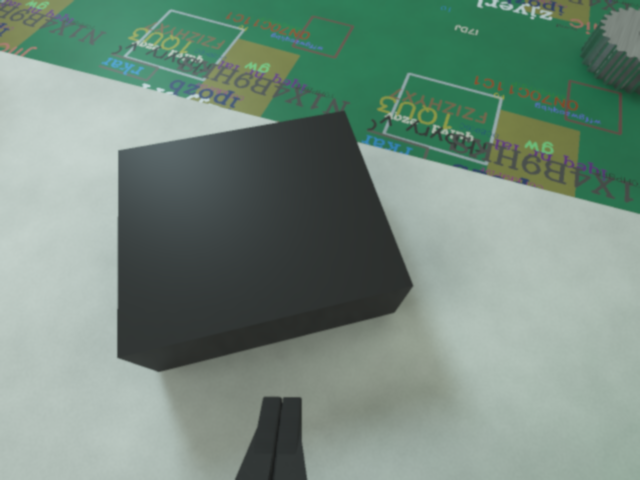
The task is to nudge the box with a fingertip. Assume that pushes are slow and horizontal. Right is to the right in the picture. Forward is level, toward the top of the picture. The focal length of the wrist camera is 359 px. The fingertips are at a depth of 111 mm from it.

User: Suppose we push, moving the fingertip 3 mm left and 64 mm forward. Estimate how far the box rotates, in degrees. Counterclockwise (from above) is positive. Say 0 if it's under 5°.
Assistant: 8

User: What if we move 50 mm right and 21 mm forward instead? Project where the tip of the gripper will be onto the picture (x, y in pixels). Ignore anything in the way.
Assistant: (432, 349)
